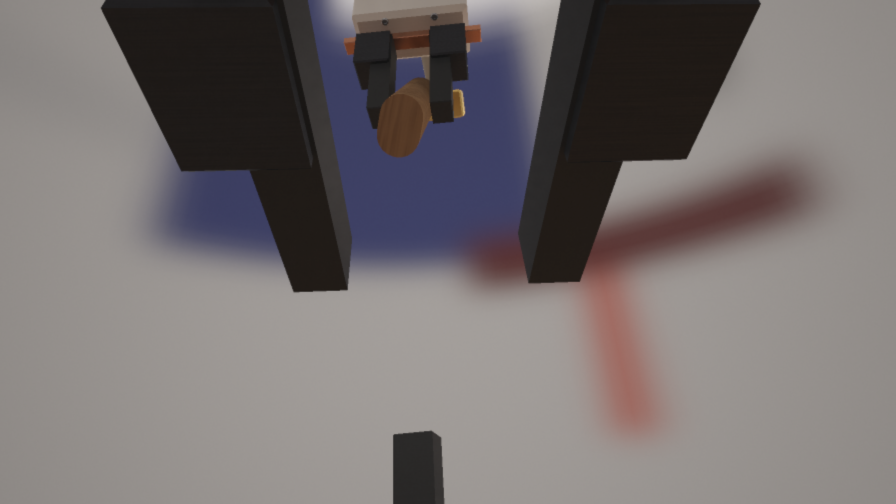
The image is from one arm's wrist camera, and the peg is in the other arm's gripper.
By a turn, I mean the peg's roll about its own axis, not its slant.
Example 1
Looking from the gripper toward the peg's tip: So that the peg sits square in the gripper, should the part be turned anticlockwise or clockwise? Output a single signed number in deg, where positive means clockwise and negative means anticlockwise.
17

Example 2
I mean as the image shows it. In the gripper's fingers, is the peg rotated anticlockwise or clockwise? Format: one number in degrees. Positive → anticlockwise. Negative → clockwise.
-17

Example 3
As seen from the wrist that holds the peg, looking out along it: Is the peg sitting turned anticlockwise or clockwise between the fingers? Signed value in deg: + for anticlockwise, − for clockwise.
17

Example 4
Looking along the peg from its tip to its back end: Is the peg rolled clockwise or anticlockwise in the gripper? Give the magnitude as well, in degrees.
clockwise, 17°
